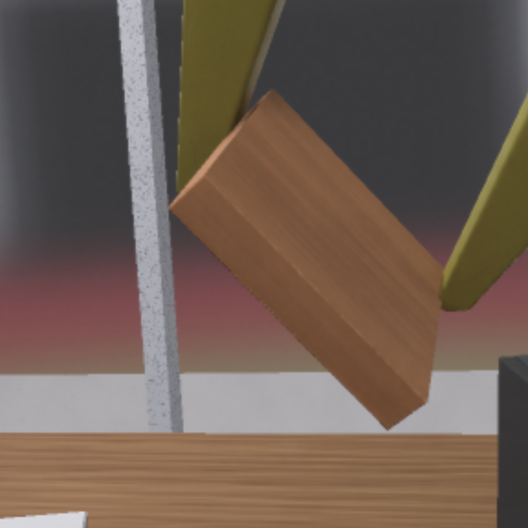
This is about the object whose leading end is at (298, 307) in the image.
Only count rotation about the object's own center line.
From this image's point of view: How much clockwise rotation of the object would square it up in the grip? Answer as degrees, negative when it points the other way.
-25.7
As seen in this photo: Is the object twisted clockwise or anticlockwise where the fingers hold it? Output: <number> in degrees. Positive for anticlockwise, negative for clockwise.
-25.7
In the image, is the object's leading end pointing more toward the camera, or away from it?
Toward
